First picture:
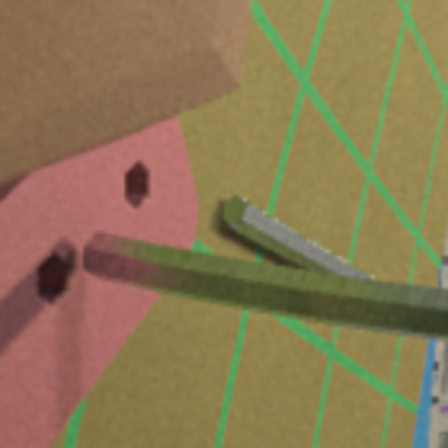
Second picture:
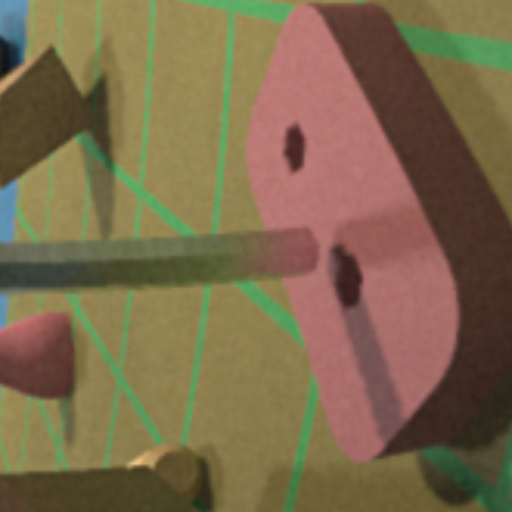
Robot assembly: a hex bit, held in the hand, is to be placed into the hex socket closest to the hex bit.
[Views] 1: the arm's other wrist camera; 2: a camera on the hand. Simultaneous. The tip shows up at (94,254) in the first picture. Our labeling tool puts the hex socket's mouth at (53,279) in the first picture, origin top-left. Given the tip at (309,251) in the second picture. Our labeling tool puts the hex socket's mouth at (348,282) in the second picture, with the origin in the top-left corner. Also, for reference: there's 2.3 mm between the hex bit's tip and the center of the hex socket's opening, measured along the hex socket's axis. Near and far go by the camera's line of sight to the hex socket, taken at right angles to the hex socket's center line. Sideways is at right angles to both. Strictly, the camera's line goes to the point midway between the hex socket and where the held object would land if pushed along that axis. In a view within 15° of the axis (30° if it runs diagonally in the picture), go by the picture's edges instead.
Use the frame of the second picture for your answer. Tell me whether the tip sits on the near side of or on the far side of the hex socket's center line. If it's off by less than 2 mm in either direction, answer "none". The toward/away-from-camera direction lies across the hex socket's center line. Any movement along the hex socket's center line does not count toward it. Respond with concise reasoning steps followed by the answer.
The second picture: tip at (309,251), hex socket at (348,282)
The first picture: tip at (94,254), hex socket at (53,279)
Let g be the gap along the axis, d the offset away from the second picture's camera, and s the offset downward in the second picture
s ≈ -3.2 mm
In the second picture it looks 3.4 mm out along the axis: 0.88 g + 0.48 d + 0.01 s = 3.4
In the first picture it looks -3.3 mm across the axis (down is positive): -0.99 d + 0.16 s = -3.3
Solving: g = 2.4 mm, d = 2.8 mm
=> far side

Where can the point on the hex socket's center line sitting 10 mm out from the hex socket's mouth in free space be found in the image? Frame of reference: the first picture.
(139,300)

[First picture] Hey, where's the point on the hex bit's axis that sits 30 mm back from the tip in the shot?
(383,307)

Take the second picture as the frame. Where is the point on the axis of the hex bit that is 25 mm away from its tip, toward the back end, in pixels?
(40,267)

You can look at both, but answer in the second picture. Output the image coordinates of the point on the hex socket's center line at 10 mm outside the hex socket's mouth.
(246,293)

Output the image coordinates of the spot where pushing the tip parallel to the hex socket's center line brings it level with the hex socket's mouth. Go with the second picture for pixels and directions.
(331,248)

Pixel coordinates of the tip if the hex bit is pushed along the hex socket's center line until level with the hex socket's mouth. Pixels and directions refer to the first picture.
(75,249)
